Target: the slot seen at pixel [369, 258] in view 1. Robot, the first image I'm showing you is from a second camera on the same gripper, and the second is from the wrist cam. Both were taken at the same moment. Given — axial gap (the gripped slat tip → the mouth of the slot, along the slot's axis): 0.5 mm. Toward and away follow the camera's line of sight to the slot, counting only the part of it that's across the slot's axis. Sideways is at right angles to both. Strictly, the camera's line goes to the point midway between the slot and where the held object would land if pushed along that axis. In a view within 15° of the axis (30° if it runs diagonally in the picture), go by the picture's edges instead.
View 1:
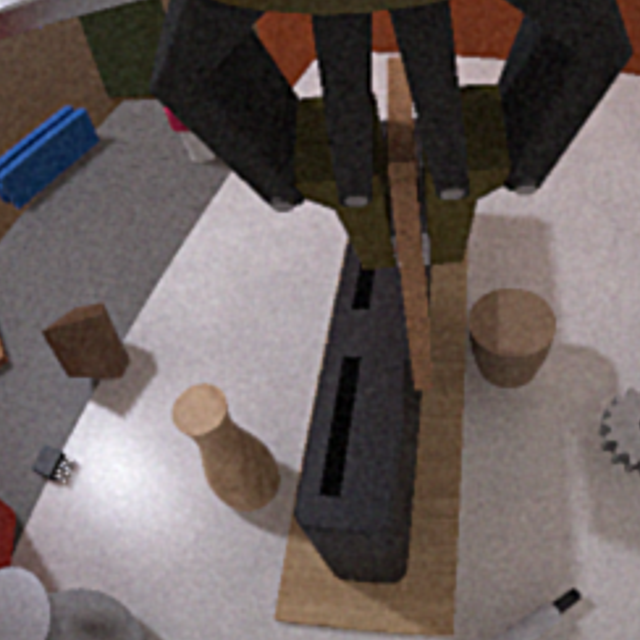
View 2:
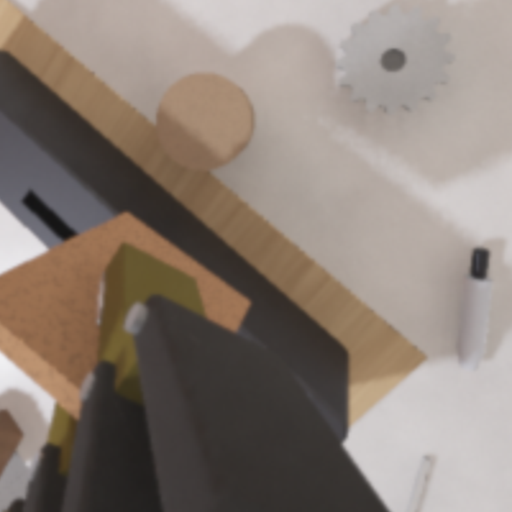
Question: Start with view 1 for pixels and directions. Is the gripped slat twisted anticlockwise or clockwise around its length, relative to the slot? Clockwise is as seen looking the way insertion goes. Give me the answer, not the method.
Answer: anticlockwise
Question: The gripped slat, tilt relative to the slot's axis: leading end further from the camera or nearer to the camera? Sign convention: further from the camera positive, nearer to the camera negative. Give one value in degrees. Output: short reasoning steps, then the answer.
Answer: If it were straight, the gripped slat would be seen about 38° from end-on
It's seen about 38° from end-on
Its back end leans 38 - 38 = 0°
Final answer: 0
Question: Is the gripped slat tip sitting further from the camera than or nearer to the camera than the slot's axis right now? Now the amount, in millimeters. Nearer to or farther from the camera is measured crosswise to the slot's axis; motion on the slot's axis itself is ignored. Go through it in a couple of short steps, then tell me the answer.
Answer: View 1: leading end at [420, 327], slot at [369, 258]
View 2: leading end at [182, 262], slot at [74, 241]
Let g be the gap along the axis, d the offset away from view 1's camera, and s the offset to the right in view 1
s ≈ 15.0 mm
In view 1 it looks -25.6 mm out along the axis: 0.71 g + 0.7 d - 0.03 s = -25.6
In view 2 it looks 20.7 mm across the axis (down is positive): -0.81 d - 0.59 s = 20.7
Solving: g = 0.5 mm, d = -36.5 mm
Final answer: nearer, 36.5 mm
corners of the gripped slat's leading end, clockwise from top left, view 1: [410, 274], [425, 273], [432, 389], [414, 390]
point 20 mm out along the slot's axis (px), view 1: [362, 218]
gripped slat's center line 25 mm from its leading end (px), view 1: [415, 277]
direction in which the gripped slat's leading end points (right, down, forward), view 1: [0.07, 0.63, 0.77]
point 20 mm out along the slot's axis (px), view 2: [45, 255]
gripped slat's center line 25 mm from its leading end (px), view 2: [158, 284]
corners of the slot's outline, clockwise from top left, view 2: [29, 188], [132, 284], [121, 297], [20, 201]
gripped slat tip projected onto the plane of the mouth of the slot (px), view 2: [183, 261]
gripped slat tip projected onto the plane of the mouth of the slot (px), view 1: [420, 328]
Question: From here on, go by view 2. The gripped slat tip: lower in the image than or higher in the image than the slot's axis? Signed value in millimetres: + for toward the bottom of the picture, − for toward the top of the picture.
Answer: 24.7
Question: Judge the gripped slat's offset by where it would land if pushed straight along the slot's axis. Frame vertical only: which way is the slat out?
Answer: Toward the bottom
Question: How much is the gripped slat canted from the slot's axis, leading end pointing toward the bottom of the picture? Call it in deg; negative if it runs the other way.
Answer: -1
